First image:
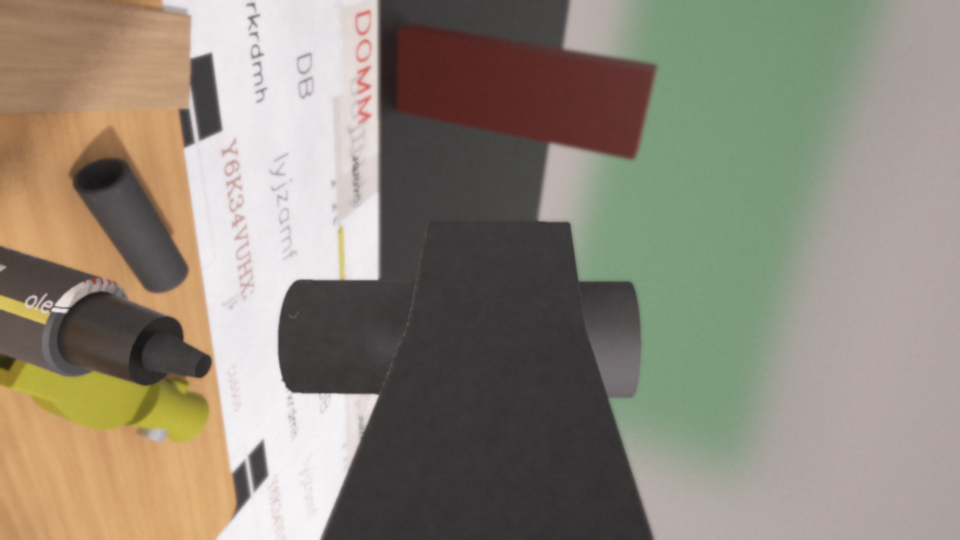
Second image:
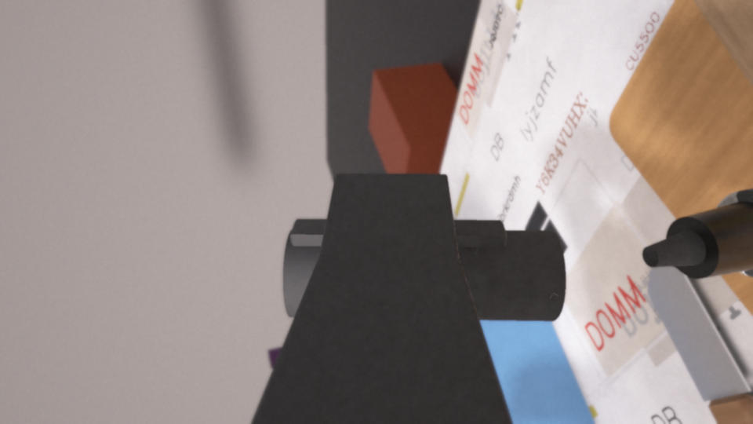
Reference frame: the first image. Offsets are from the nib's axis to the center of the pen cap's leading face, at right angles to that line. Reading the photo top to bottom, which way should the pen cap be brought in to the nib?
Toward the bottom
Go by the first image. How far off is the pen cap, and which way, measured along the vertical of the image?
8.5 mm toward the top
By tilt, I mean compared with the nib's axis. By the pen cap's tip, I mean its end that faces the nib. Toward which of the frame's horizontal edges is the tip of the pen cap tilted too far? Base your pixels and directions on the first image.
Toward the bottom edge
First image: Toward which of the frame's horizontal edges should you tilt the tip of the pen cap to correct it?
Toward the top edge
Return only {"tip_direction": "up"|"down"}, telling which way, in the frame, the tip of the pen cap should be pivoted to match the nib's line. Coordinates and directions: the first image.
{"tip_direction": "up"}
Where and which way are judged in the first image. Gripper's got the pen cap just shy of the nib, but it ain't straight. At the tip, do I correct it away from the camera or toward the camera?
Away
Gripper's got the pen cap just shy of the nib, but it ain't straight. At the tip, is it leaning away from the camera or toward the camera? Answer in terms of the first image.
Toward
